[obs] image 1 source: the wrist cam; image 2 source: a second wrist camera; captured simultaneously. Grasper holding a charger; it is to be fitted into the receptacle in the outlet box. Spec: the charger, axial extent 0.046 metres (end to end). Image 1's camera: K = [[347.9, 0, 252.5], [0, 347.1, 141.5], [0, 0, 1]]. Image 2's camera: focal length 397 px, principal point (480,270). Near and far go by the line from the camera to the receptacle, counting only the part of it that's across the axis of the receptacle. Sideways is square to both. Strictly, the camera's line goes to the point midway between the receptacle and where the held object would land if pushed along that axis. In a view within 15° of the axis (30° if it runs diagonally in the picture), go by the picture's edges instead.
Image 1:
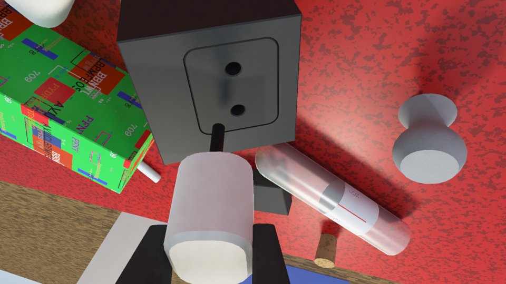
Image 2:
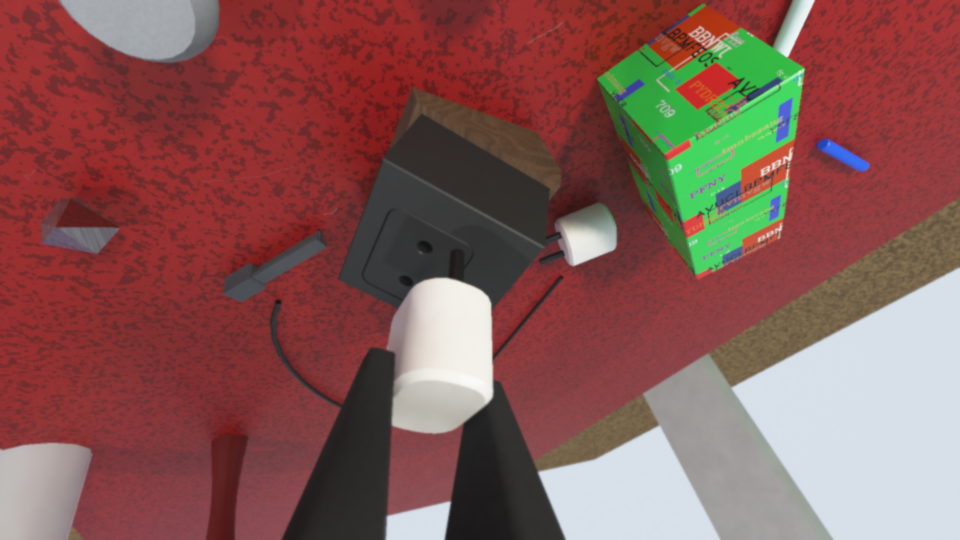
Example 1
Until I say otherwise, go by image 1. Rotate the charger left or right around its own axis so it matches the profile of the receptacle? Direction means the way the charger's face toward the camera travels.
Left
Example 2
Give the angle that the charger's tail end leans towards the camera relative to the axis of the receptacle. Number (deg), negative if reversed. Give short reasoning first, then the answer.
Leading end at (221,145)
30 mm back along its center line: (214,216)
If it were straight, that would be at (234,215)
The difference has a component of 1.8 px towards the camera
At about 1.73 px/mm, that's 1.8 / 1.73 = 1.0 mm
Its tail end leans asin(1.0 / 30) = 2° that way, so its leading end points away from the camera
Answer: 2
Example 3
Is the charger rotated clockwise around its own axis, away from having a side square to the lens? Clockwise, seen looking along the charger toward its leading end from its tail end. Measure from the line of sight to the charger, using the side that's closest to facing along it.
No
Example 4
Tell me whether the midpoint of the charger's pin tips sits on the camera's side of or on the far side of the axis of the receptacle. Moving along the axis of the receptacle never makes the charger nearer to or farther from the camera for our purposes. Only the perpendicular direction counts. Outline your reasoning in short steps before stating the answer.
Image 1: leading end at (221,145), receptacle at (235,91)
Image 2: leading end at (444,271), receptacle at (414,265)
Let g be the gap along the axis, d the offset away from image 1's camera, and s the offset to the right in image 1
s ≈ -9.6 mm
In image 1 it looks 17.6 mm out along the axis: 0.63 g + 0.77 d + 0.05 s = 17.6
In image 2 it looks -2.2 mm out along the axis: 0.69 g - 0.73 d + 0.01 s = -2.2
Solving: g = 11.7 mm, d = 13.9 mm
Answer: Far side
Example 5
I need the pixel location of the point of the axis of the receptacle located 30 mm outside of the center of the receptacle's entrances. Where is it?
(252,152)
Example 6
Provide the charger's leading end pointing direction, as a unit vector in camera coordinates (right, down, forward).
[0.00, -0.72, 0.69]
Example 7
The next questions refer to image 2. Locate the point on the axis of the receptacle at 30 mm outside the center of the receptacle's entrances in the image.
(385,326)
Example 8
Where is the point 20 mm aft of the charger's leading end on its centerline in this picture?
(439,322)
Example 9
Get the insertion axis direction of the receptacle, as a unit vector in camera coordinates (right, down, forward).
[0.17, -0.63, 0.76]
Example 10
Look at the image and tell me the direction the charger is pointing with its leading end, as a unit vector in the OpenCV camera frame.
[0.00, -0.72, 0.69]
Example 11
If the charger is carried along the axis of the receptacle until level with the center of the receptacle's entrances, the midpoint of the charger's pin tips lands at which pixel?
(452,250)
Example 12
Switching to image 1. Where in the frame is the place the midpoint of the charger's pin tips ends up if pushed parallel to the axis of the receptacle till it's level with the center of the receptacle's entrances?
(217,123)
